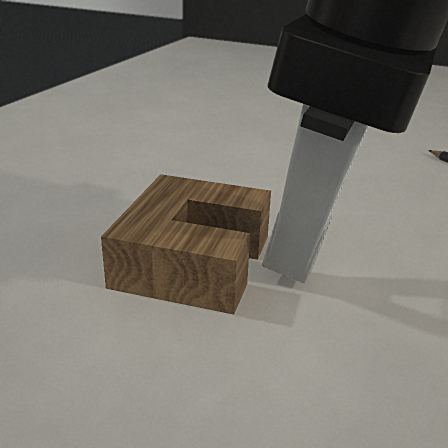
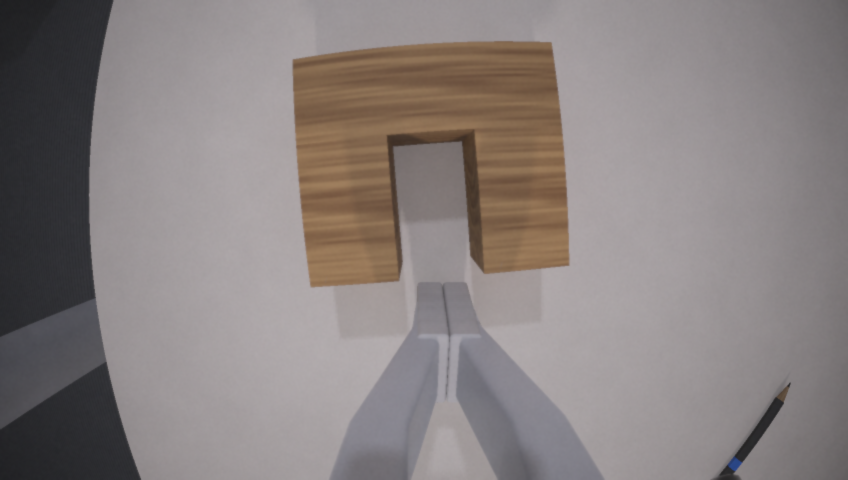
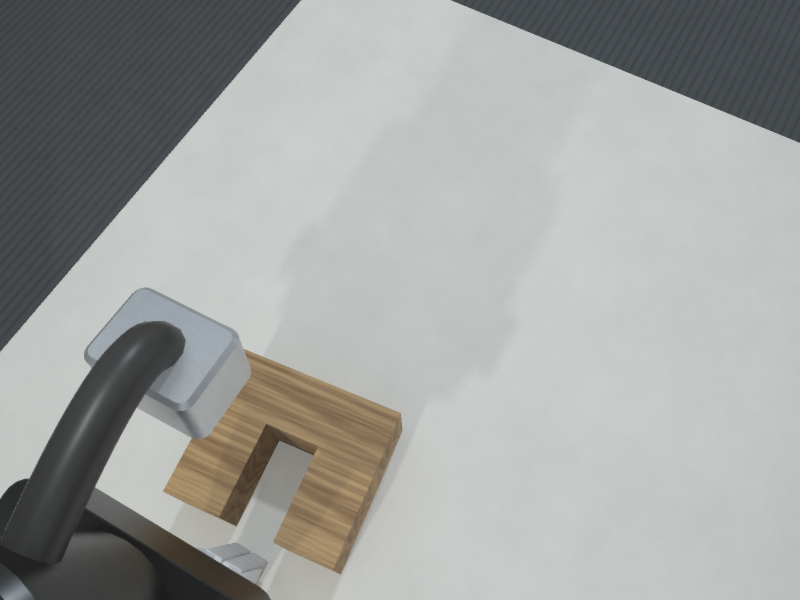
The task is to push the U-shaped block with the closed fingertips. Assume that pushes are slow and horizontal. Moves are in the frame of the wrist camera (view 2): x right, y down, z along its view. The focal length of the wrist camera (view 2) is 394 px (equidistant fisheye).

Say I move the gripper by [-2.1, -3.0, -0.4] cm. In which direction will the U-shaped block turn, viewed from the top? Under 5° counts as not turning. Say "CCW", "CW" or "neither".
CW

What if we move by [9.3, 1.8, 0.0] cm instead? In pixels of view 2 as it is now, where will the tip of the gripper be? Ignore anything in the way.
[651, 344]
